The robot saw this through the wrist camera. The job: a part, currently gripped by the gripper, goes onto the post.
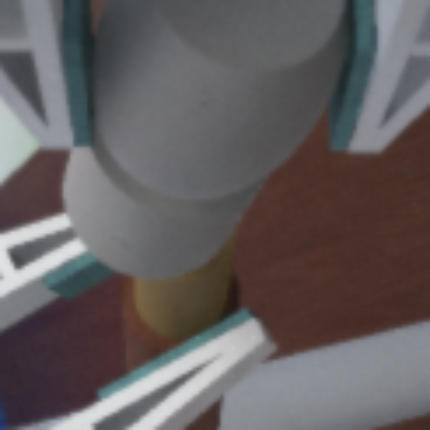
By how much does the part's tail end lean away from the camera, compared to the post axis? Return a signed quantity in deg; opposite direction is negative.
0
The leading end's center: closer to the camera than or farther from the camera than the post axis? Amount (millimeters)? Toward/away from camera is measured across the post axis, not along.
closer, 0.2 mm
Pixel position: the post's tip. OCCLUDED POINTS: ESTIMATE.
(183, 228)
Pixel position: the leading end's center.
(151, 194)
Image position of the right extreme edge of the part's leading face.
(237, 200)
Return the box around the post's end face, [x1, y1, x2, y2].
[131, 179, 235, 278]
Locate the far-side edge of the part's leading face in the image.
(152, 112)
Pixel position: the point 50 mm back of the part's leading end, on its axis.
(228, 27)
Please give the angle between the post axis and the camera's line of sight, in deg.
19°
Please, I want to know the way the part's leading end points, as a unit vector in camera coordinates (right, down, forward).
[-0.16, 0.36, 0.92]
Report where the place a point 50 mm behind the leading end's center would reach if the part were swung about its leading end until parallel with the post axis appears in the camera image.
(148, 19)
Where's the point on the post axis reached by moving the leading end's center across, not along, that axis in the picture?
(185, 193)
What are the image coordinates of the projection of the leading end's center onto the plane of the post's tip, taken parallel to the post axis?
(151, 229)
